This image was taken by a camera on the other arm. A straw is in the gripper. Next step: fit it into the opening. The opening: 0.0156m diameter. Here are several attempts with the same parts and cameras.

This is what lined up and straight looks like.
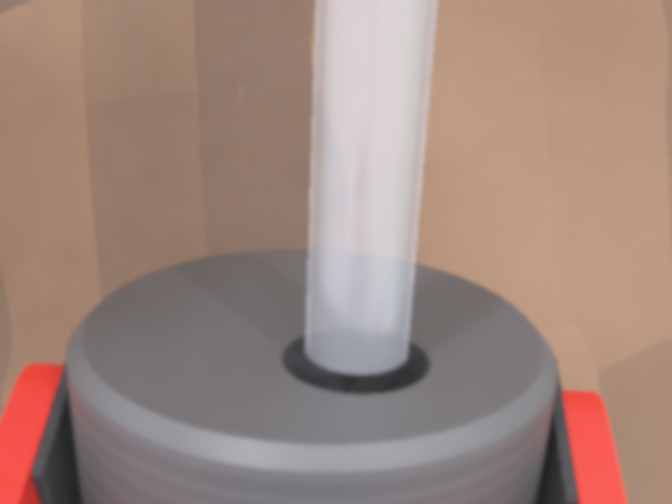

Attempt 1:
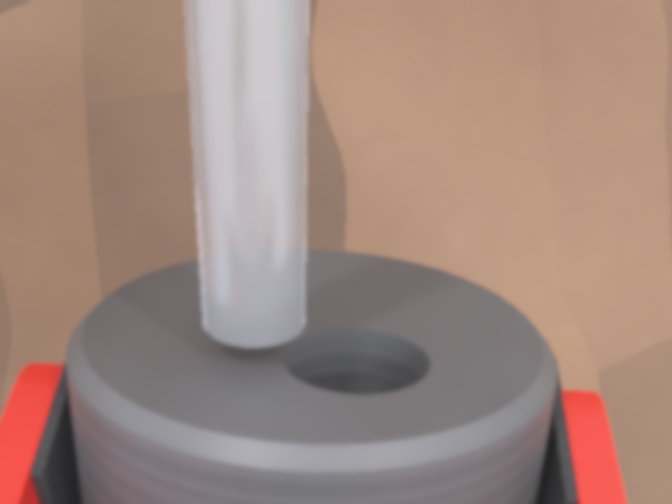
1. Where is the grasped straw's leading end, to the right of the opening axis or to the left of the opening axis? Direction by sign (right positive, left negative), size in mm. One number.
-10.7
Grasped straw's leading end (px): (254, 321)

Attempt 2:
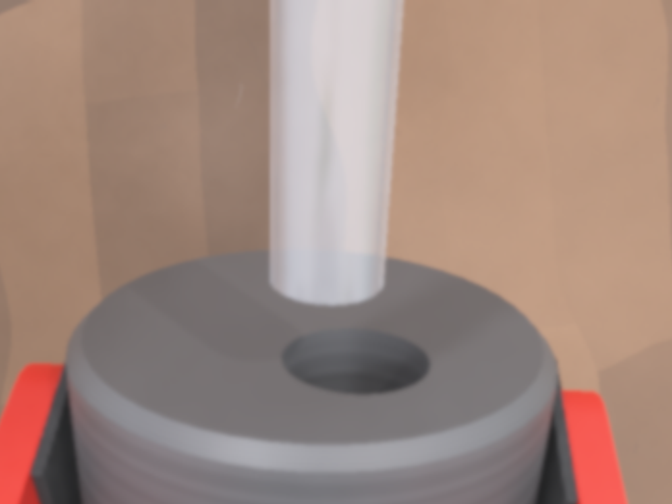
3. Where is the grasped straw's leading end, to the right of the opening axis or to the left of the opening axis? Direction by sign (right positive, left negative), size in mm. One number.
-3.2
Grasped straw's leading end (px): (326, 280)

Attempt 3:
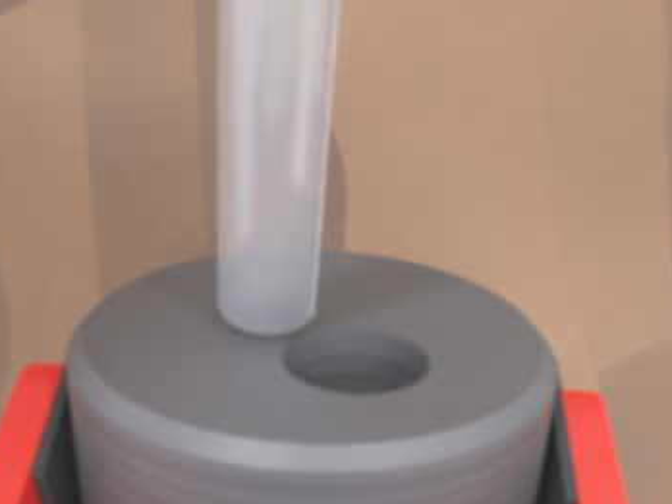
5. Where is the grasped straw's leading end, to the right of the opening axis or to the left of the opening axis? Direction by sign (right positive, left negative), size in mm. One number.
-9.7
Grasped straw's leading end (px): (267, 305)
